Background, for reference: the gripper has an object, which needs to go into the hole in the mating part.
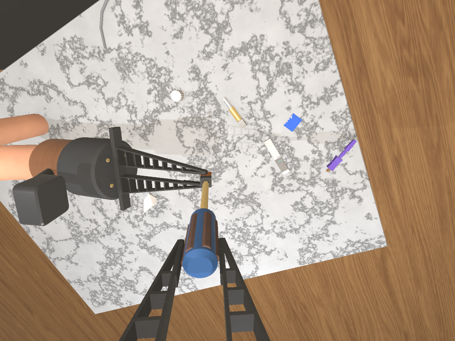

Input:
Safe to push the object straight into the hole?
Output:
Yes. It's lined up and straight, so guide it straight in.
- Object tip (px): (205, 183)
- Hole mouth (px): (205, 182)
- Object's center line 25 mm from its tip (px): (205, 191)
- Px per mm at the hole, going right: 0.9
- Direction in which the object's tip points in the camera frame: [-0.07, -0.28, 0.96]
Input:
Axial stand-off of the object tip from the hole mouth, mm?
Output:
Can't tell exactly from this far: about 0 to 13 mm. A closer look would settle it.
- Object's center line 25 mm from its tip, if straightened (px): (205, 191)
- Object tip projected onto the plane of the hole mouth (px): (205, 182)
